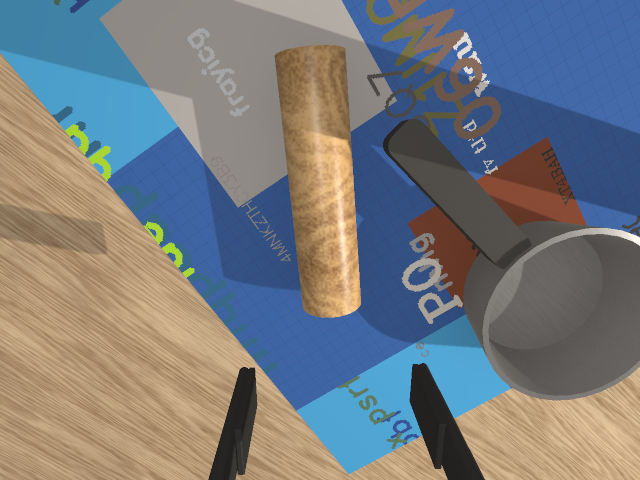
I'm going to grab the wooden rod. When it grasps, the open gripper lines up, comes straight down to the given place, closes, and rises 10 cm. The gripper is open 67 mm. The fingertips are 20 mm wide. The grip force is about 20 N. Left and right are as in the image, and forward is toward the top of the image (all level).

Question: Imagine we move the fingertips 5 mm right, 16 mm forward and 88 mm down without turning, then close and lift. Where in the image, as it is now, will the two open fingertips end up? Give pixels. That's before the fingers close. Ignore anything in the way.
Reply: (280, 274) and (383, 273)

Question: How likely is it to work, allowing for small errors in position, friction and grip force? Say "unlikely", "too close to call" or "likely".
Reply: likely
